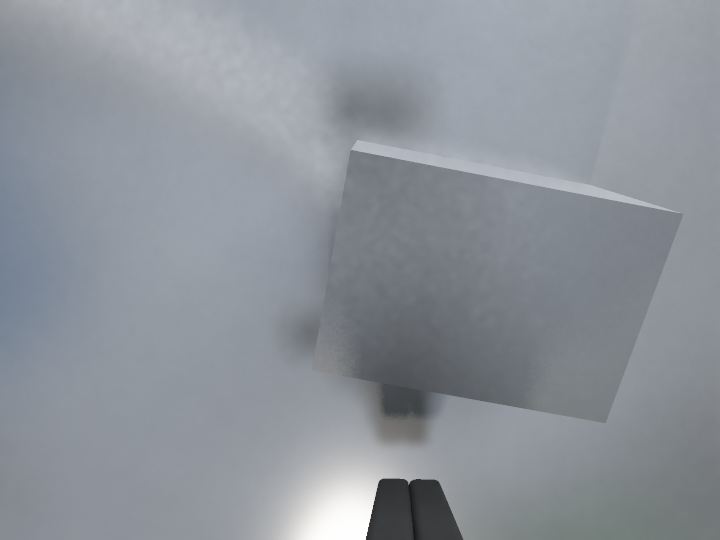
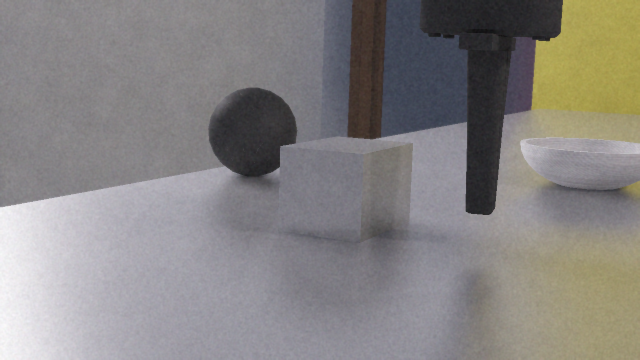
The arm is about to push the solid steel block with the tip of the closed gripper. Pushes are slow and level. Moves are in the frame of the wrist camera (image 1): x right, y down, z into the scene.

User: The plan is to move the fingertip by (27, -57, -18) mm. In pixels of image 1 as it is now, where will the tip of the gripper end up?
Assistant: (541, 263)

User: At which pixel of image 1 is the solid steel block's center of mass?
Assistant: (468, 266)

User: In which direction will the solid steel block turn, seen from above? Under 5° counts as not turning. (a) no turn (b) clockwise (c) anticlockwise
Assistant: c
